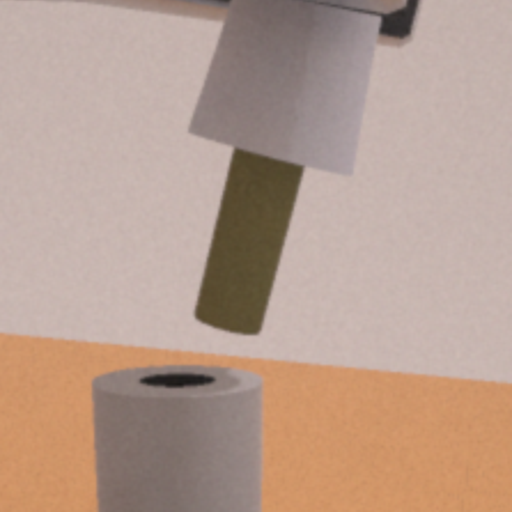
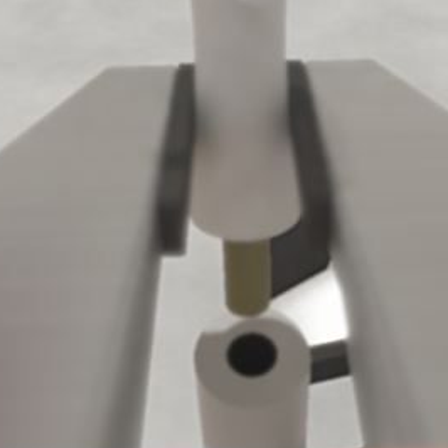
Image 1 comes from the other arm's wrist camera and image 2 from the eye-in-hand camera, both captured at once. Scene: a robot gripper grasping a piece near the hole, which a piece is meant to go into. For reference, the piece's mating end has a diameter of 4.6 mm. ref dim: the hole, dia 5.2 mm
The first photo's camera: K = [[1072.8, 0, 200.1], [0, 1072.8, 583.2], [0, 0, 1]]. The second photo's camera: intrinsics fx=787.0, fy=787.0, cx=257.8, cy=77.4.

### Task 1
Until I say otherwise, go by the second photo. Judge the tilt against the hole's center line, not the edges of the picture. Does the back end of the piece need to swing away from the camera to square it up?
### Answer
No
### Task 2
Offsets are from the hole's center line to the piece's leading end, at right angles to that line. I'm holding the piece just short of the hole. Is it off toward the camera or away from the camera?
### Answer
It's off away from the camera.
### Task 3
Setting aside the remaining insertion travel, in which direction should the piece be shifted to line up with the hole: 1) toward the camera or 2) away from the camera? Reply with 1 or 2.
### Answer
1
